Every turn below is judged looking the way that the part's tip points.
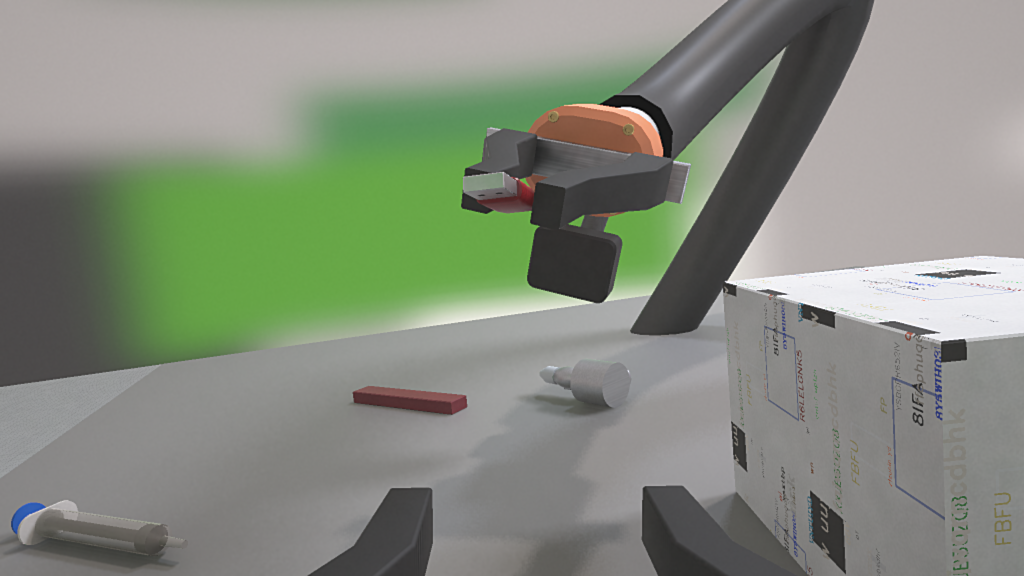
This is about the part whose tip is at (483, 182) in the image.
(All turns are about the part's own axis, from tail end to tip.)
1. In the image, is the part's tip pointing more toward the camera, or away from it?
toward
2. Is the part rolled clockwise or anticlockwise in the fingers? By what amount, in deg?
17 degrees clockwise
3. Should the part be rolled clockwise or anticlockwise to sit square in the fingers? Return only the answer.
anticlockwise
